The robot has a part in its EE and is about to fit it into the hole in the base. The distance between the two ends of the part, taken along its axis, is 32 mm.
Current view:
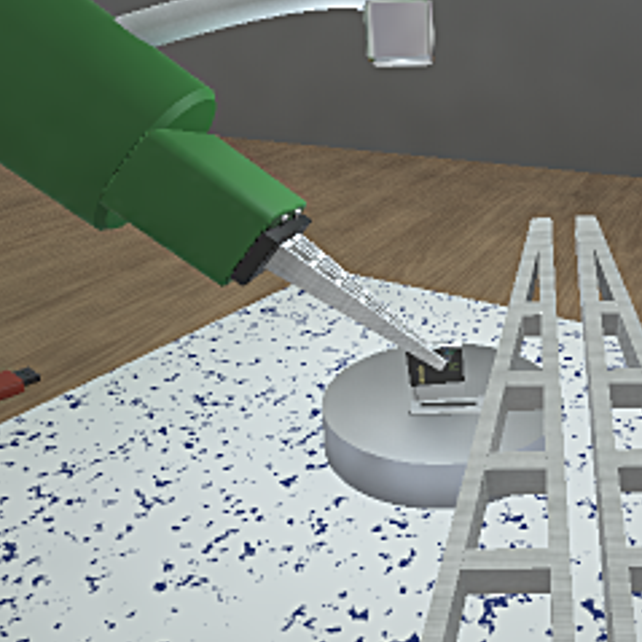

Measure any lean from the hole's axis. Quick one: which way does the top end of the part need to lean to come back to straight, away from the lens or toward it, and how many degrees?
Away from the lens, 16°
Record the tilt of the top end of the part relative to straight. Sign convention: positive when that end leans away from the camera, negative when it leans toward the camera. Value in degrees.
-16°
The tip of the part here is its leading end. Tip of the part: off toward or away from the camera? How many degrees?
Away, 16°
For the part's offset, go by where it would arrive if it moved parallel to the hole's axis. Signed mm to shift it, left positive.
-4 mm
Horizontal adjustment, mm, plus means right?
4 mm
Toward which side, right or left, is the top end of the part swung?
left
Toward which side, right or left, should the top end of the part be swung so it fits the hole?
right
